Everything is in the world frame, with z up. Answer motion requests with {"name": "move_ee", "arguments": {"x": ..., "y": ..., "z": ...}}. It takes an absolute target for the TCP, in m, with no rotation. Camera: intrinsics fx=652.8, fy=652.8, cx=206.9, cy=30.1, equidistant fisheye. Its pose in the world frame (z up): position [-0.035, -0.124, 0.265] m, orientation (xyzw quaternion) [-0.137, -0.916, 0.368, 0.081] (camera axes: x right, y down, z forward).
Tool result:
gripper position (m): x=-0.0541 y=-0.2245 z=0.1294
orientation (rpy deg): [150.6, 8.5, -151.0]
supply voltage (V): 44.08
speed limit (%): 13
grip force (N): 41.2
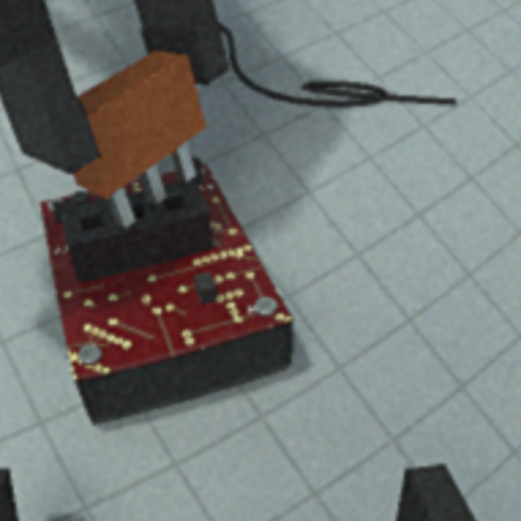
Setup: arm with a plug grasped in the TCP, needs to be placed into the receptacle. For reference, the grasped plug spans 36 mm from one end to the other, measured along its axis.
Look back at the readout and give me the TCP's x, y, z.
x=-0.0541 y=-0.2245 z=0.1294
